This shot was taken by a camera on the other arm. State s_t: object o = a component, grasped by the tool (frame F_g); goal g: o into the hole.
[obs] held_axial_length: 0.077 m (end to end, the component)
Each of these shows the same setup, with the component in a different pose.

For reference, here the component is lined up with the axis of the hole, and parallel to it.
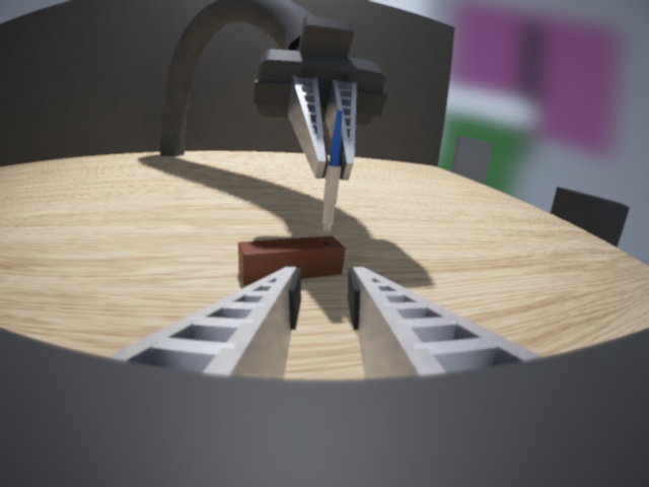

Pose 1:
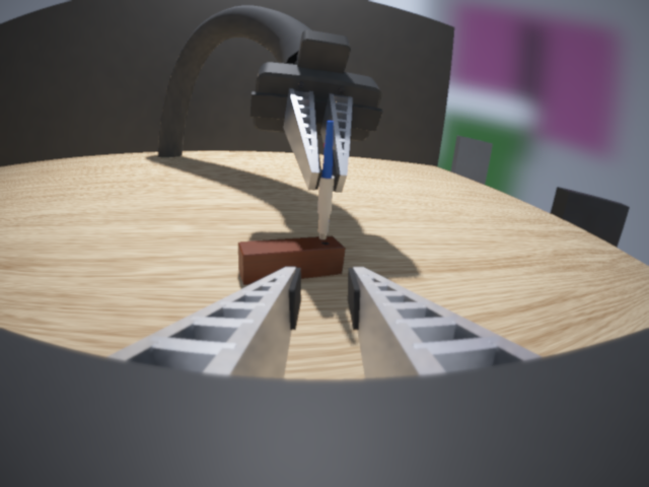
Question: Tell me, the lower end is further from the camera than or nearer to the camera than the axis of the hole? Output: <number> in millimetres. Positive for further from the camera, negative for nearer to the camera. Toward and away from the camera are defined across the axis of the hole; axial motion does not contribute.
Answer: +2

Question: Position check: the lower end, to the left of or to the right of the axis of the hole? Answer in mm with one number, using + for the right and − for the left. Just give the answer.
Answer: -2
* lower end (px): [322, 237]
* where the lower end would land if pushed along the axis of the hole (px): [322, 241]

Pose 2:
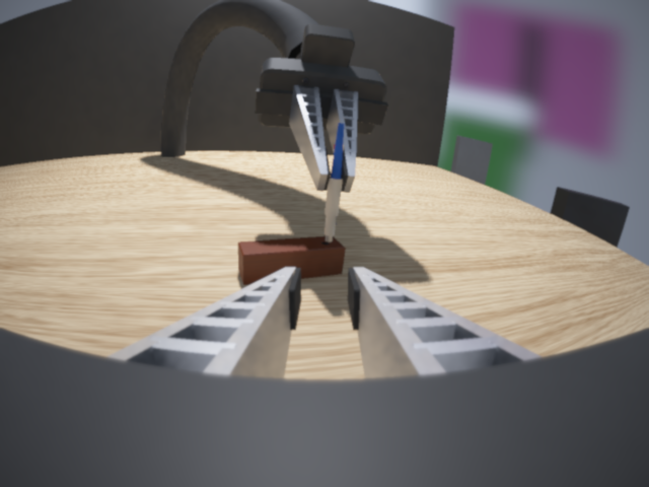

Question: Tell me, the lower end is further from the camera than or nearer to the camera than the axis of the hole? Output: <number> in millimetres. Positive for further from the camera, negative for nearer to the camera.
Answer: +1

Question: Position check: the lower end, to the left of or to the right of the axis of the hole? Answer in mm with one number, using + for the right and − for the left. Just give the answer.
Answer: +2
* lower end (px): [328, 240]
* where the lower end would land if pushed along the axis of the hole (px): [328, 243]

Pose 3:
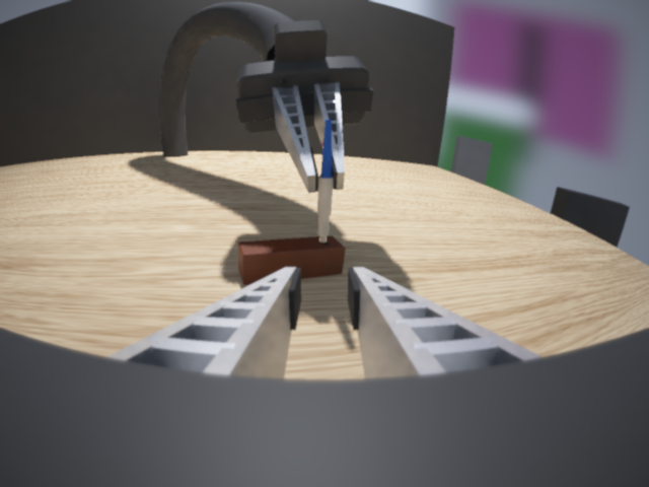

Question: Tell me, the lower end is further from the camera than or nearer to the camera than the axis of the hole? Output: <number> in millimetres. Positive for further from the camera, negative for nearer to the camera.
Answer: -5

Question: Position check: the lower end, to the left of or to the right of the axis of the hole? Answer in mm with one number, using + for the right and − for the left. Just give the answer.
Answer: -2
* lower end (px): [323, 240]
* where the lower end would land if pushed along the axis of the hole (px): [322, 245]

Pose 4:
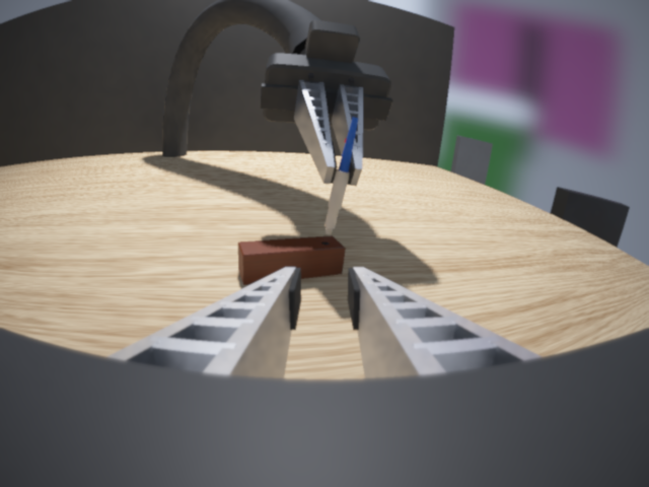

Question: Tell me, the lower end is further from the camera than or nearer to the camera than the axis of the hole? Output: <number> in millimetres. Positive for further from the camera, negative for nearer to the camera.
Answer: +1

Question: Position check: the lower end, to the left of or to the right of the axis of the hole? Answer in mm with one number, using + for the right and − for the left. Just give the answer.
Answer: +1
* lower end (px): [328, 233]
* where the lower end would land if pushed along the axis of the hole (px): [326, 243]

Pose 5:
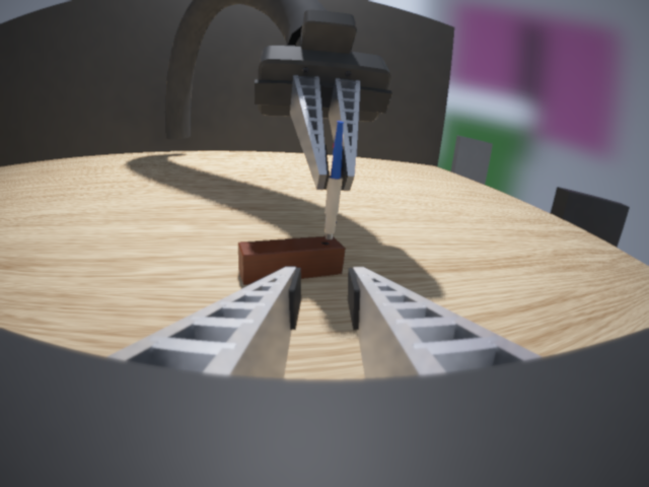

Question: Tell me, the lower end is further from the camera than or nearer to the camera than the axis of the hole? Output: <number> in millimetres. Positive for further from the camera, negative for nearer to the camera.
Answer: +2

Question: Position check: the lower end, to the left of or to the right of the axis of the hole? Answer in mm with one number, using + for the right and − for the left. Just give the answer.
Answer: +2
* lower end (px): [328, 238]
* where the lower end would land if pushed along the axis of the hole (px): [328, 242]

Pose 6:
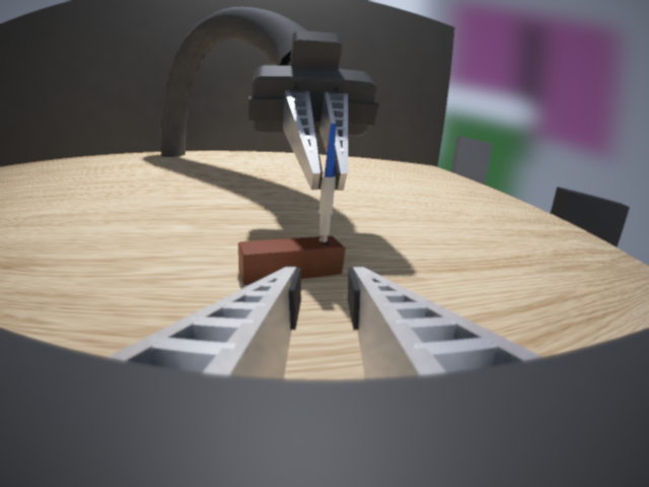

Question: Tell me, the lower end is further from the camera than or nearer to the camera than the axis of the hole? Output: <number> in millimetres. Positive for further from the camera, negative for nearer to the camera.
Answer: 0

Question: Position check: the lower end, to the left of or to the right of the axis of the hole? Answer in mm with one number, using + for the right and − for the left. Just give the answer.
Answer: -2
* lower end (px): [323, 241]
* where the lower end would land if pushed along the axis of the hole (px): [323, 243]

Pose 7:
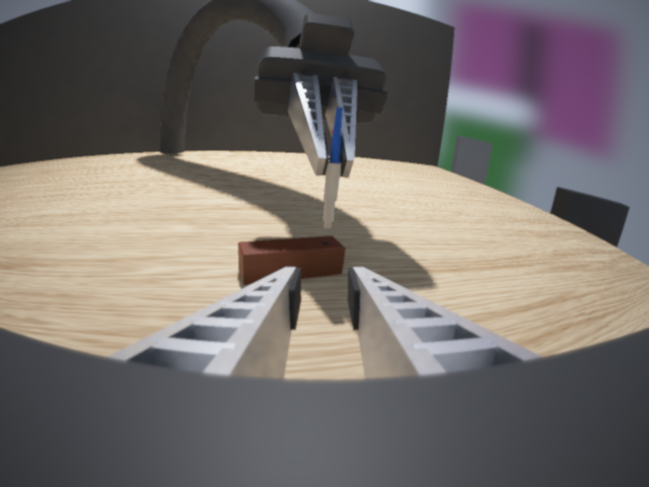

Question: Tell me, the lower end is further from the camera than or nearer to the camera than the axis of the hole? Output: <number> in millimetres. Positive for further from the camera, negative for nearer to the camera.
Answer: 0

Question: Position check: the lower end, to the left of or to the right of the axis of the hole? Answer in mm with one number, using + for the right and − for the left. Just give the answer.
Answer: 0
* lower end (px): [327, 227]
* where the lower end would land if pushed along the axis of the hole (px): [325, 243]
